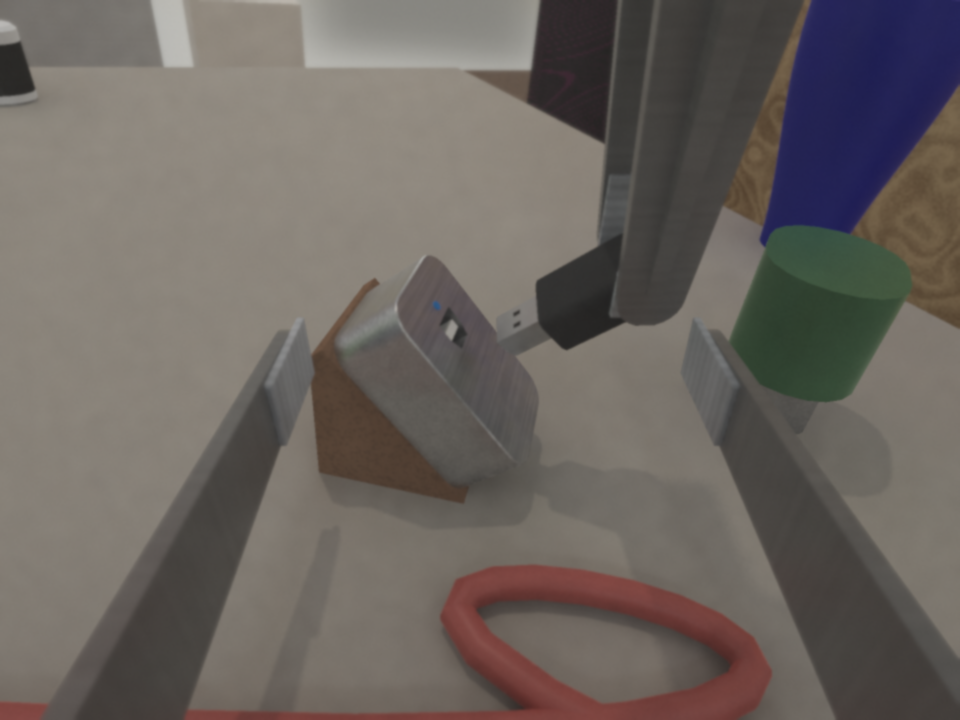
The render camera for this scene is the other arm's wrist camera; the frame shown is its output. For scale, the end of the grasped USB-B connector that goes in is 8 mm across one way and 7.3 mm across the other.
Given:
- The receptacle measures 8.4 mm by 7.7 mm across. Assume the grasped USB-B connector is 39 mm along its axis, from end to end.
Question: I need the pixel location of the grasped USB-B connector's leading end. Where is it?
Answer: (505, 338)
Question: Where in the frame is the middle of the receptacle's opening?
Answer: (454, 328)
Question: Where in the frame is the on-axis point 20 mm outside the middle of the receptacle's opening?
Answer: (529, 287)
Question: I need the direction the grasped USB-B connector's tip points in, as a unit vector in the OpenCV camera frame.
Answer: [-0.79, 0.40, 0.47]
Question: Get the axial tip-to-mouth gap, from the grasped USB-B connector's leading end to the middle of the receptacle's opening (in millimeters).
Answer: 6
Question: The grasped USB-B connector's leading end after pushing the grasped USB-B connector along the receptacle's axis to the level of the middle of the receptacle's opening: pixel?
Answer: (484, 349)
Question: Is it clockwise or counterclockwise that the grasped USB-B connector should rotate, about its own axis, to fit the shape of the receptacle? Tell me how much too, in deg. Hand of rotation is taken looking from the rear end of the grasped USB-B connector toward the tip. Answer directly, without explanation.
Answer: 17° clockwise
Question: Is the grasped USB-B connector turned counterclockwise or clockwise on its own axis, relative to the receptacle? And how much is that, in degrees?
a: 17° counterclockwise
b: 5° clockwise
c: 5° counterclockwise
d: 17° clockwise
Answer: a
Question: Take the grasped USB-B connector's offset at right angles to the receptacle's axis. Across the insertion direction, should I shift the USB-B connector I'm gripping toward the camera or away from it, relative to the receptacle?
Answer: I should shift it toward the camera.
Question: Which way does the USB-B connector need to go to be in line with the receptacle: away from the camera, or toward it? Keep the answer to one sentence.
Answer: It needs to go toward the camera.
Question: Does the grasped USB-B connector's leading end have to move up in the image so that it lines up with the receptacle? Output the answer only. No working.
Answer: Yes
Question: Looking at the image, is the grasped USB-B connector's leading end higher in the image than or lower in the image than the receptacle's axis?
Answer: Lower
